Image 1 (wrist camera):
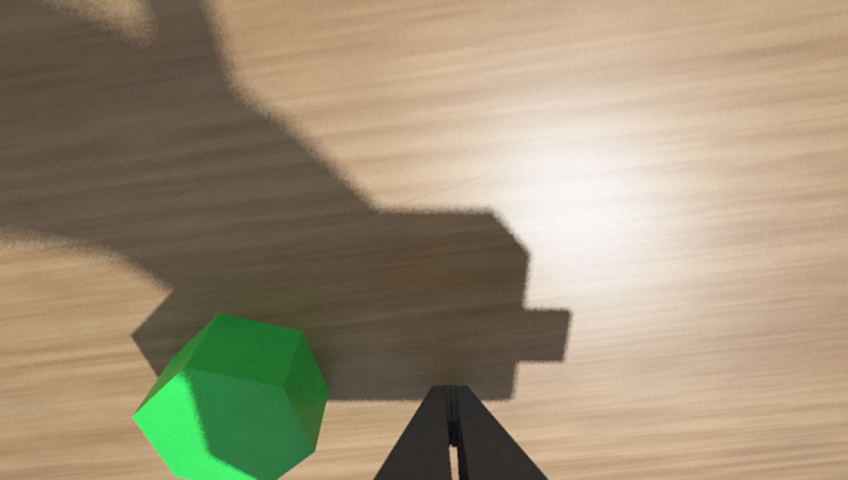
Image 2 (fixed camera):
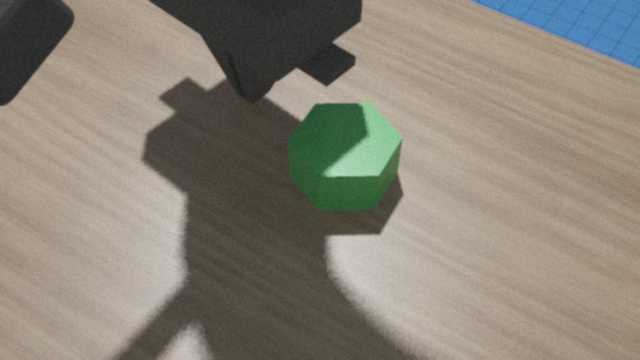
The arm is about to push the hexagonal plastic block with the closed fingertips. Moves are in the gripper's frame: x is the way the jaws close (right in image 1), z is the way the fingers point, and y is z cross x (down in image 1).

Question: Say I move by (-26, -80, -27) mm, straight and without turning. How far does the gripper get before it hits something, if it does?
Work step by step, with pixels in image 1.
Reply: Path of the gripper's tip: (448, 397) to (338, 196)
Height above the table: 5 mm to 32 mm
Nothing is in the way.
Answer: All the way
